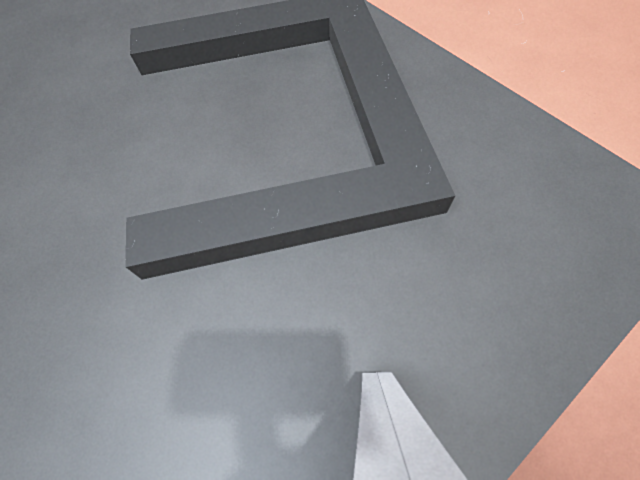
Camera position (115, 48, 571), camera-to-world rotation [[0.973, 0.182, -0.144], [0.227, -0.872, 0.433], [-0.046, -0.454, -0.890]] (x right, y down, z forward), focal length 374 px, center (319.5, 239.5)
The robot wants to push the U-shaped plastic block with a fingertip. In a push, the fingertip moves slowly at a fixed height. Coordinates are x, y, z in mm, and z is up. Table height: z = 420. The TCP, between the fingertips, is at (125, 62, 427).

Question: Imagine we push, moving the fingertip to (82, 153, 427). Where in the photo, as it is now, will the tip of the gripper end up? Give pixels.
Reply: (317, 171)

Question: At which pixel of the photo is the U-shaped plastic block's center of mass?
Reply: (298, 103)

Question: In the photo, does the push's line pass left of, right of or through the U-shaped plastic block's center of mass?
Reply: Through it

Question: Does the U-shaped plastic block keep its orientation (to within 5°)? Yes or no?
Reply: Yes

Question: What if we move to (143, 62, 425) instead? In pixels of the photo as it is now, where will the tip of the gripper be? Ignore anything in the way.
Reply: (425, 408)
